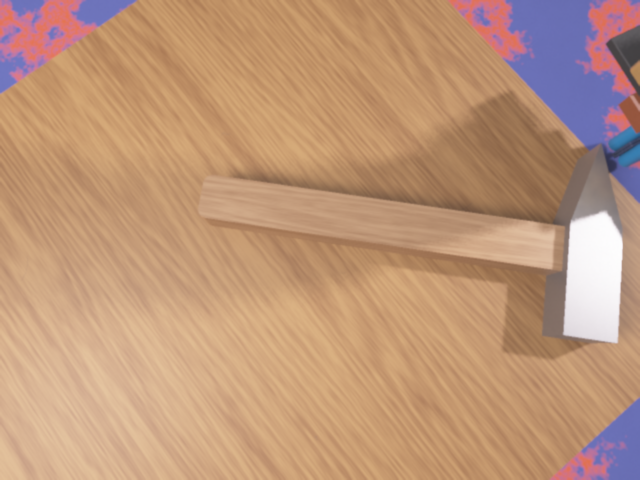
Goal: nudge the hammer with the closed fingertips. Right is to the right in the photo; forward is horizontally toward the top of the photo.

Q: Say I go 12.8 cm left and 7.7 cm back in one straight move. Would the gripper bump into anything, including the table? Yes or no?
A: Yes
